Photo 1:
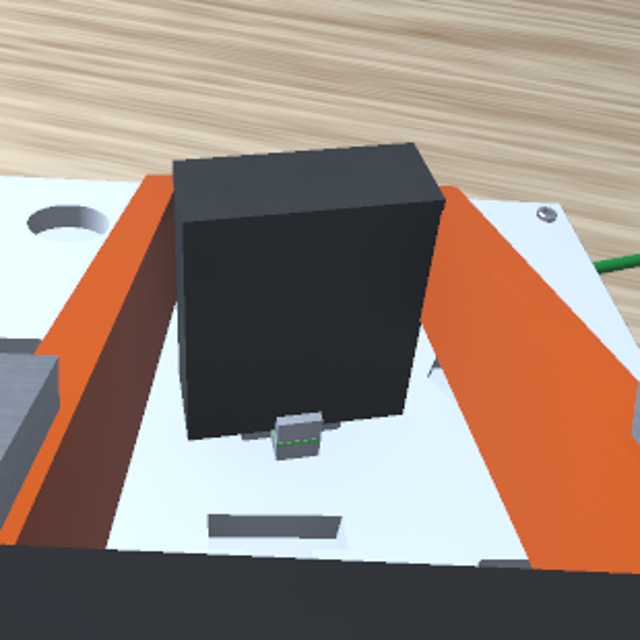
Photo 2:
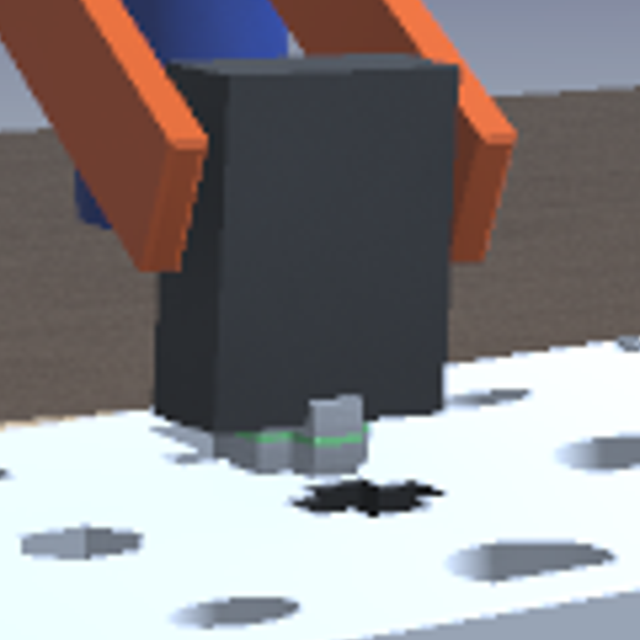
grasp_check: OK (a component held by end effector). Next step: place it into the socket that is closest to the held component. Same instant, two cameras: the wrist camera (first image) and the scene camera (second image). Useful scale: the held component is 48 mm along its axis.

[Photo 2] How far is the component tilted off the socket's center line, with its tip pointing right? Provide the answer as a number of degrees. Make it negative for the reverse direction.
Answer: -4

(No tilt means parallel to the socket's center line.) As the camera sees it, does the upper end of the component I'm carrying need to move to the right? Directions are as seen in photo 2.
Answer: No
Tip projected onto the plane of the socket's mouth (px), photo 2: (297, 482)
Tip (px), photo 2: (297, 464)
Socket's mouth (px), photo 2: (365, 497)

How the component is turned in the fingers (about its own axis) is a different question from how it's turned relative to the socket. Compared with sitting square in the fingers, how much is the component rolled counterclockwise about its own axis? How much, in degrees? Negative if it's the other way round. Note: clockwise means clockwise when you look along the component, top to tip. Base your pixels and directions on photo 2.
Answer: 11
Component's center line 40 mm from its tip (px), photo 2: (312, 129)
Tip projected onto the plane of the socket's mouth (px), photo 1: (285, 426)
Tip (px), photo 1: (286, 418)
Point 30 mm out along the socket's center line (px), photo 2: (359, 244)
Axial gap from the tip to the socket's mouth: 2.1 mm
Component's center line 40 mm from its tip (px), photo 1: (302, 226)
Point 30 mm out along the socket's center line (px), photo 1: (285, 238)

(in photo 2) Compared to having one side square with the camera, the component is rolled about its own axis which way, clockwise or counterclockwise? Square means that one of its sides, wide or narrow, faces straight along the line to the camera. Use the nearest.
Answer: Counterclockwise

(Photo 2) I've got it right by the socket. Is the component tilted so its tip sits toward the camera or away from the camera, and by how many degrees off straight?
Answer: Tip toward the camera, 2°

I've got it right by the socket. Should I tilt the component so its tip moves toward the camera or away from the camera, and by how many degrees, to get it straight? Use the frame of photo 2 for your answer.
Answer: Tip away from the camera, 2°
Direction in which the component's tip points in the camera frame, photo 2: [-0.05, 0.99, 0.13]

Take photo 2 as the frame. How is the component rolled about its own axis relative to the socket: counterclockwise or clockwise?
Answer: Counterclockwise
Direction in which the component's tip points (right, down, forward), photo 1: [-0.02, 0.81, 0.58]
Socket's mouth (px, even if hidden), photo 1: (263, 371)

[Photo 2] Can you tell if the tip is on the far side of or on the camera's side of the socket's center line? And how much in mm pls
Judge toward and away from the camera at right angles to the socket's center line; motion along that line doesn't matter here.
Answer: Far side, 8.7 mm

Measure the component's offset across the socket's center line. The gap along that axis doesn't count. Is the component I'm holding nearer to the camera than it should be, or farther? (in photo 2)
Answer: It's farther than it should be.

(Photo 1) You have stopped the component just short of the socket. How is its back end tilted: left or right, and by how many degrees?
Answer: Left, 4°

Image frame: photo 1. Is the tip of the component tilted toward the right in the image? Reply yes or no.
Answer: yes

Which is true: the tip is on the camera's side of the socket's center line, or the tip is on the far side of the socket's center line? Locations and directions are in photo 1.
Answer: Camera's side
